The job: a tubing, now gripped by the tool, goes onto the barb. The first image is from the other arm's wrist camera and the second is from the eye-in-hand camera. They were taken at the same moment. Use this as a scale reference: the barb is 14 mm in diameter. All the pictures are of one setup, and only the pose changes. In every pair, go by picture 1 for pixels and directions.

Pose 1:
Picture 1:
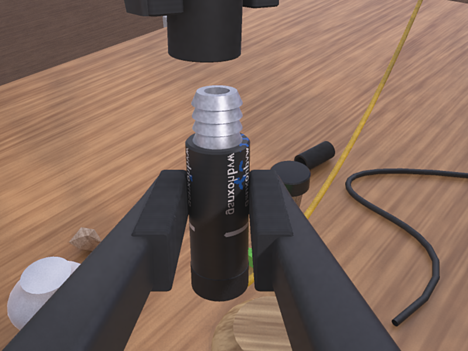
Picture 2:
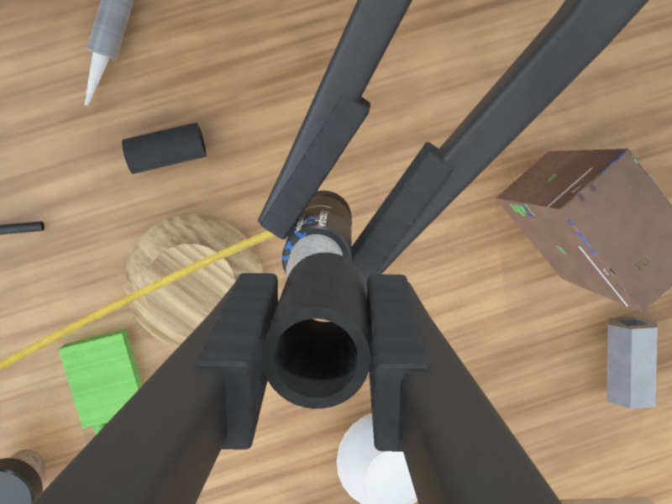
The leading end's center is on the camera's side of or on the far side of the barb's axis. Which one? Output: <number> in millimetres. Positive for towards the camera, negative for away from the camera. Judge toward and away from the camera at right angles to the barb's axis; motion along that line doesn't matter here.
+1
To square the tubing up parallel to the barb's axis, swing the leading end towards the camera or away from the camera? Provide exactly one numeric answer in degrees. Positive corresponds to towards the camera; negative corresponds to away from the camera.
+1
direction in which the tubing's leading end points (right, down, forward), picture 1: [-0.03, 0.89, 0.46]

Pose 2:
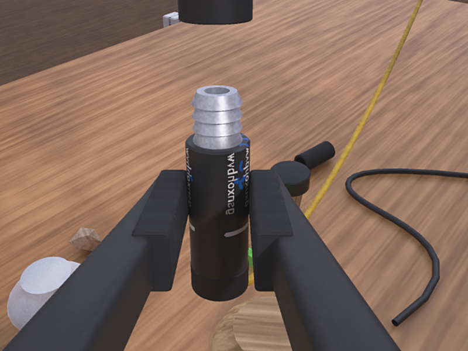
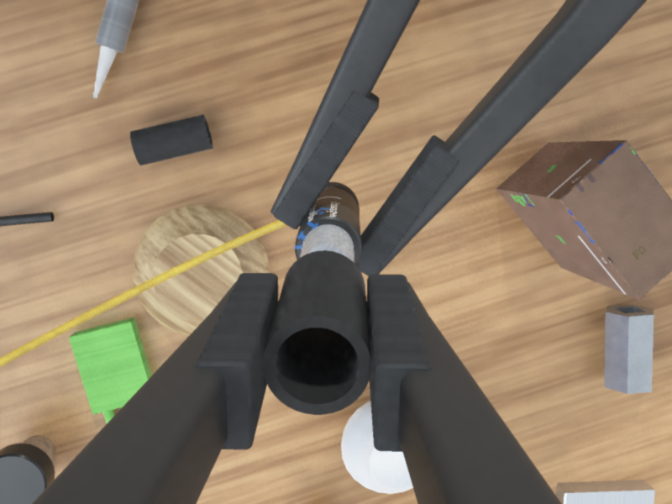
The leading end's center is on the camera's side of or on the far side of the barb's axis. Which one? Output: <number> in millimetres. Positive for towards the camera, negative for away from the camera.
0
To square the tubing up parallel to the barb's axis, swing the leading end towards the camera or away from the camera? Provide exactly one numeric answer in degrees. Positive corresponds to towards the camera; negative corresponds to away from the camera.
0
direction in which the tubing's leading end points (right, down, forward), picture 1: [0.00, 0.90, 0.44]

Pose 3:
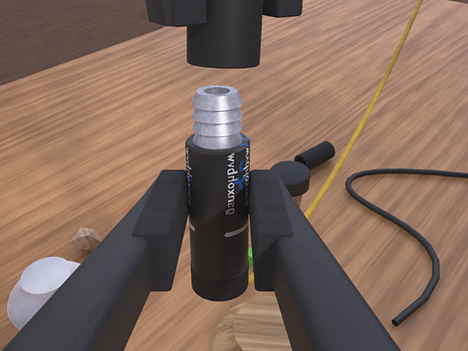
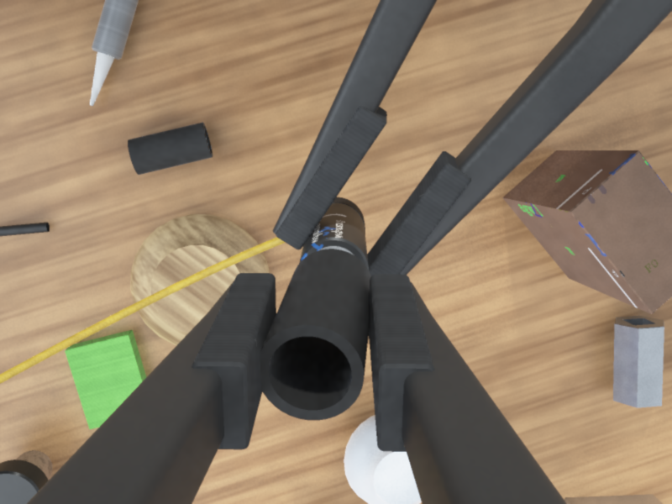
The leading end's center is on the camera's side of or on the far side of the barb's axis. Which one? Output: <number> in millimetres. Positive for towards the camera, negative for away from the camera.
+3
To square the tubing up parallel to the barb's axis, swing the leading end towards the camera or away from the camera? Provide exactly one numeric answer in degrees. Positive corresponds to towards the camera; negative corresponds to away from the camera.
-5
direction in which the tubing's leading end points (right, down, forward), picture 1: [-0.04, 0.93, 0.36]

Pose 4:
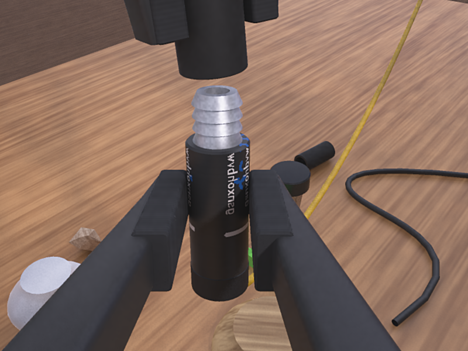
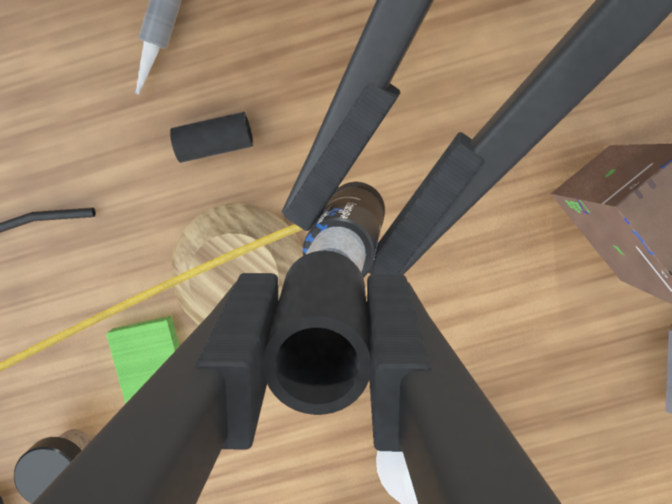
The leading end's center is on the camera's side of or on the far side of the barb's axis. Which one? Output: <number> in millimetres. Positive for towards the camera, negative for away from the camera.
-3
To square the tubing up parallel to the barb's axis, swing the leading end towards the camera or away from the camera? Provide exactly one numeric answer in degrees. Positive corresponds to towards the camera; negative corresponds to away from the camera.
+3
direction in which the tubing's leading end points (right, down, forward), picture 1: [0.09, 0.87, 0.48]

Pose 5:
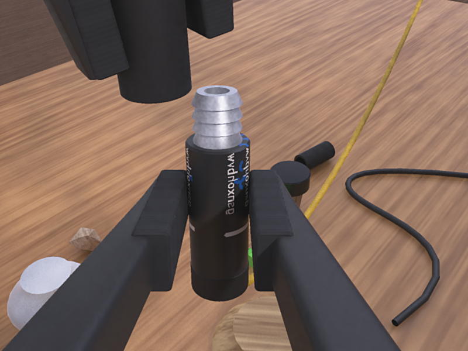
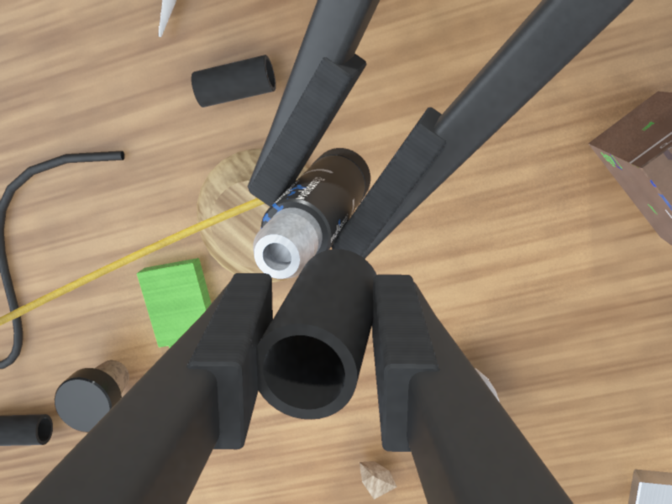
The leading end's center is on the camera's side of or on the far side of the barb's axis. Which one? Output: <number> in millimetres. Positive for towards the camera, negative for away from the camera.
+2
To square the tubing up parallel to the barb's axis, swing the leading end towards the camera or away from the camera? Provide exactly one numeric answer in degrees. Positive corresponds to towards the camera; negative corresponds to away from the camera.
+5
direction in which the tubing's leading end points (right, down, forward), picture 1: [0.03, 0.85, 0.53]

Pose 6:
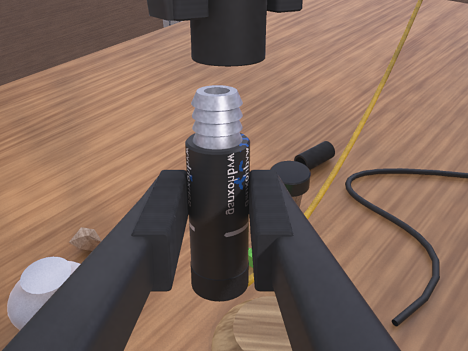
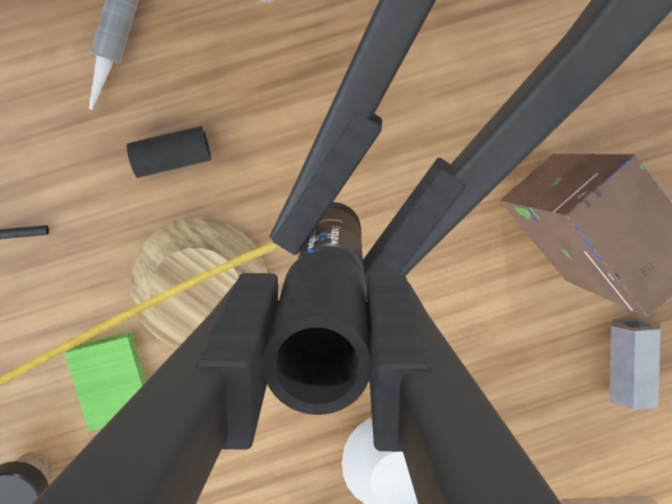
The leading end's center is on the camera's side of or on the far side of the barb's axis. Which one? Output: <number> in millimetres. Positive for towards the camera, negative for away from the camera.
+4
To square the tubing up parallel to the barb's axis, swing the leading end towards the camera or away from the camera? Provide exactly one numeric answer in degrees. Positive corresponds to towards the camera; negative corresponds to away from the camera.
0
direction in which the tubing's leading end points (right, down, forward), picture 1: [0.00, 0.90, 0.44]
